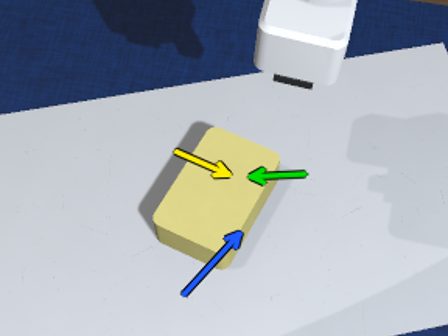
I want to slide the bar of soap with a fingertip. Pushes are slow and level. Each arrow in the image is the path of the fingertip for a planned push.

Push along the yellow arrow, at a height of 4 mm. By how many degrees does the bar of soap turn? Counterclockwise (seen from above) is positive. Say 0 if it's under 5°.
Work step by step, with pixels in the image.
The push goes from (176, 151) to (228, 174).
In the image, it goes mostly right.
The center of mass is at (218, 196). Projected to the push's height, it's at (218, 203).
The push's line passes above the center of mass.
Pushing right, above the center of mass, turns it clockwise.
Answer: -29
